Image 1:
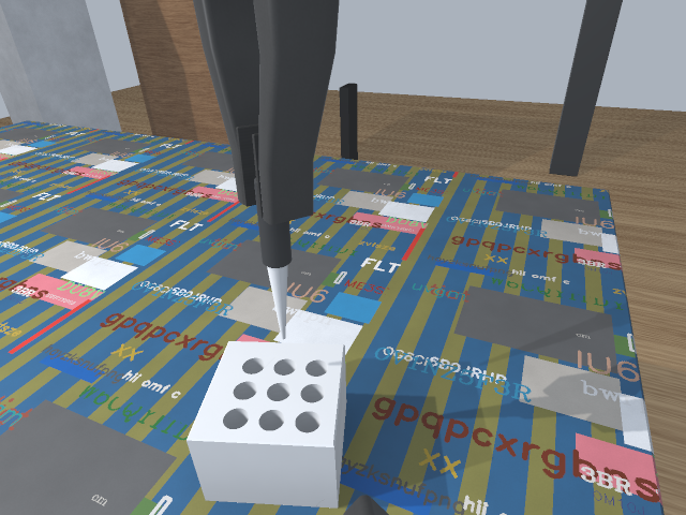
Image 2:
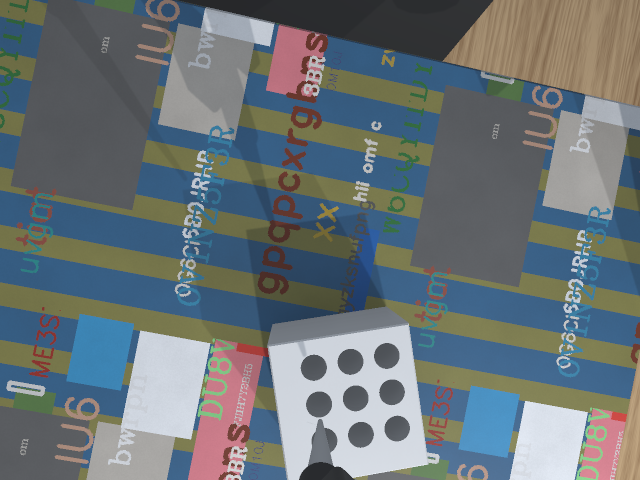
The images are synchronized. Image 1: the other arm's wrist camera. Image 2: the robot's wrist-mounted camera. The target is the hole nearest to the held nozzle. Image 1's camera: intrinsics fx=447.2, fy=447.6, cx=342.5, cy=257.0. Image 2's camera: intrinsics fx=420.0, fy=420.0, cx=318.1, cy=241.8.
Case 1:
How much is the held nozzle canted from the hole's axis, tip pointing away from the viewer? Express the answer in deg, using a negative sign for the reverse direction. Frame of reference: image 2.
+1
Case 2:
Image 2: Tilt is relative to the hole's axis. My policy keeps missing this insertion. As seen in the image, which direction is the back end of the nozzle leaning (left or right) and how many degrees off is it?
Left, 3 degrees
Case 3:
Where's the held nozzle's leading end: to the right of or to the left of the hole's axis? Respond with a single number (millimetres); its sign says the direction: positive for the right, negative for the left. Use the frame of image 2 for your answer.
-0.6
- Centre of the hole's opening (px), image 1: [285, 367]
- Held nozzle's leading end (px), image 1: [283, 338]
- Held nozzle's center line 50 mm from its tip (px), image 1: [276, 254]
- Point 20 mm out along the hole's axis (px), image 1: [281, 339]
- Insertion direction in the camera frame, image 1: [0.02, 0.86, 0.52]
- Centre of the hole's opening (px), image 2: [319, 404]
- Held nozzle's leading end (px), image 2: [320, 421]
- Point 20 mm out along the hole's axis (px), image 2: [321, 422]
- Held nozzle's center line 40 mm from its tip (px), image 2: [320, 472]
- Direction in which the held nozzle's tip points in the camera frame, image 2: [0.00, 0.00, 1.00]
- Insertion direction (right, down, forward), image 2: [-0.06, -0.01, 1.00]
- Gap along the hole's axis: 20.4 mm
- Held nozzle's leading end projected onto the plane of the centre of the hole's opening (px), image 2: [317, 402]
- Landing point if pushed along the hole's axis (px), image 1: [287, 366]
